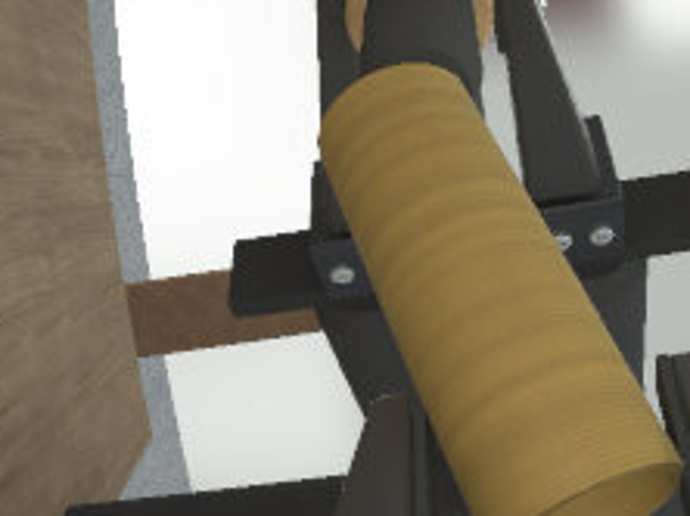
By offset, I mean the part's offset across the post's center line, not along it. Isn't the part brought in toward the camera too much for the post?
No
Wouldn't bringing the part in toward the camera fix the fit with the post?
Yes
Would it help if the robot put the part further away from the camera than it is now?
No
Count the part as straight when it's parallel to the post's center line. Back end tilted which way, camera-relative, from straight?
Away from the camera.
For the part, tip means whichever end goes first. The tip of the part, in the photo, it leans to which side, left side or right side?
left
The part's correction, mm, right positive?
3.3 mm
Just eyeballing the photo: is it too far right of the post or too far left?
It's too far left.
